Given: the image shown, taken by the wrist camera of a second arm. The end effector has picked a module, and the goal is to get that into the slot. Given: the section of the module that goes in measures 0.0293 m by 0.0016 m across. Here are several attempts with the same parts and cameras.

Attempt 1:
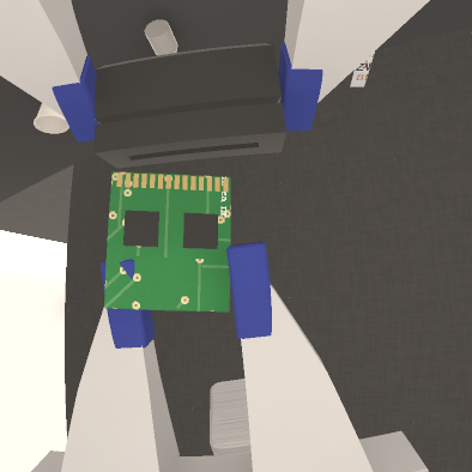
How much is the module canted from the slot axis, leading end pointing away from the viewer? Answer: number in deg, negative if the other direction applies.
+5.5
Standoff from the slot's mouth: 4.3 mm

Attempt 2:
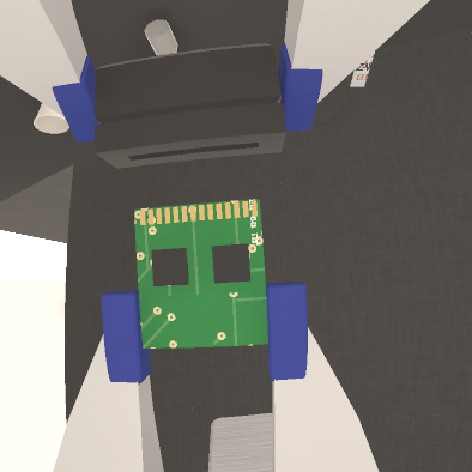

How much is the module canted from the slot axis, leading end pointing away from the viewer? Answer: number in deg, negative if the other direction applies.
0.0
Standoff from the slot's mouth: 12.9 mm

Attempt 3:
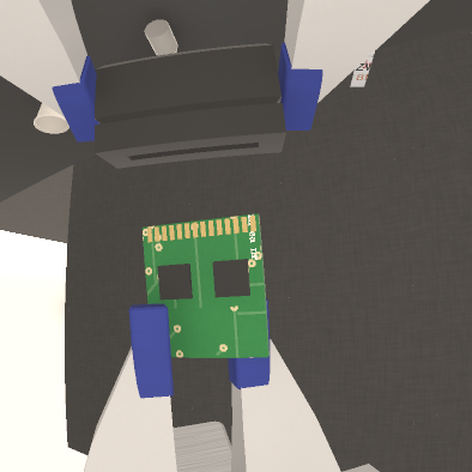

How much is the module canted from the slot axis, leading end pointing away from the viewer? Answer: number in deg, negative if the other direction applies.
-0.1
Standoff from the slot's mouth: 16.4 mm

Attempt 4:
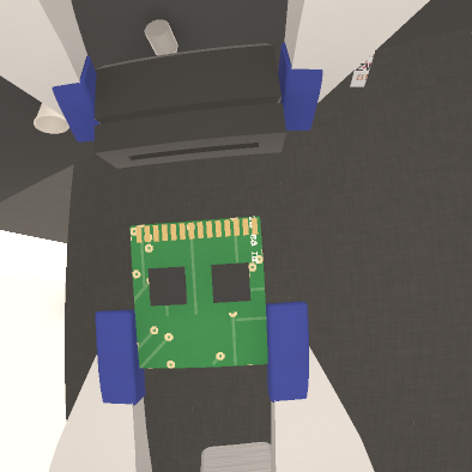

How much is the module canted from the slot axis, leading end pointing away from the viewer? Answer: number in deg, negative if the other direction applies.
0.0
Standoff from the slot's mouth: 17.0 mm

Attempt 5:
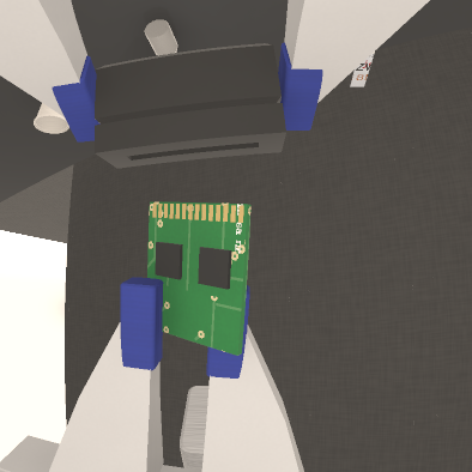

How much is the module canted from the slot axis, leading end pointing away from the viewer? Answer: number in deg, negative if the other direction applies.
-8.0
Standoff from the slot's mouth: 12.4 mm

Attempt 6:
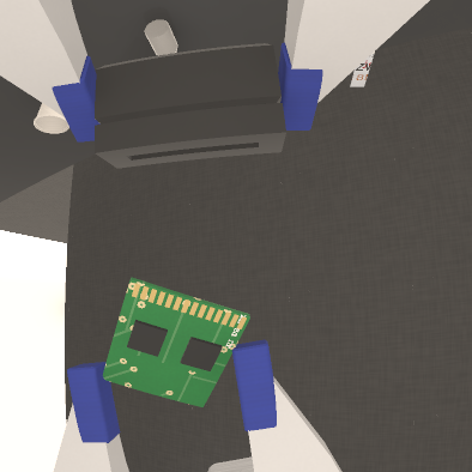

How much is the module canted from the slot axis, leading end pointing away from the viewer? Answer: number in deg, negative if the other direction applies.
-26.8
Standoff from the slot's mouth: 34.3 mm

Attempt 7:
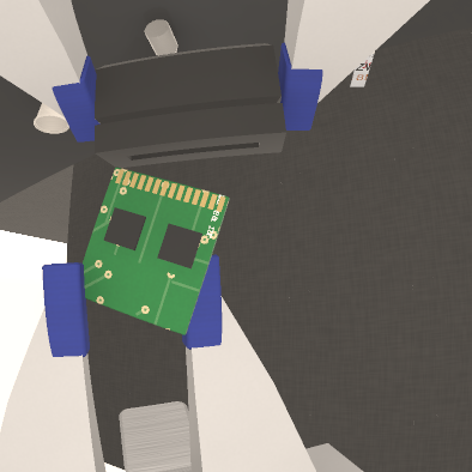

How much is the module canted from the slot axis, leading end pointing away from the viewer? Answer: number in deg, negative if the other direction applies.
+1.3
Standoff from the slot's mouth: 6.7 mm

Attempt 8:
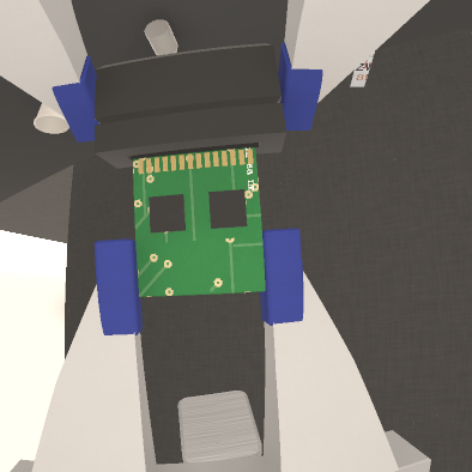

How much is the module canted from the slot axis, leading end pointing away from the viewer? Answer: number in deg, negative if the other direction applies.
-0.1
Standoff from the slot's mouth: 0.6 mm
